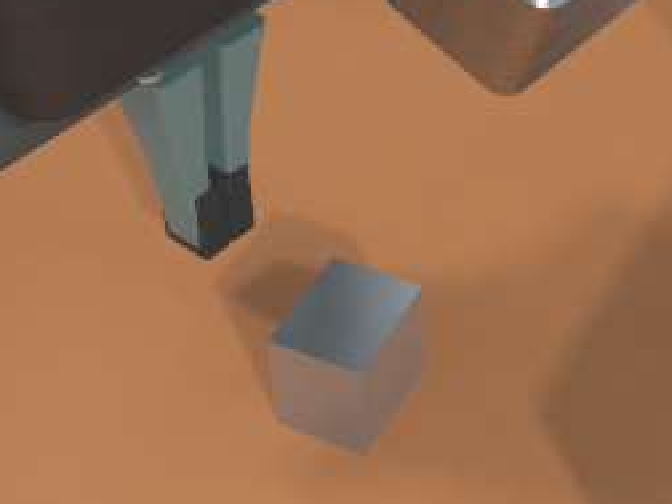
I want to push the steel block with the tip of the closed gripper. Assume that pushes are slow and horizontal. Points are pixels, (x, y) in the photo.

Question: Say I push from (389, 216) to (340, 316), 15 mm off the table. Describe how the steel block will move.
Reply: It slides, and turns counterclockwise by about 15° (seen from above).
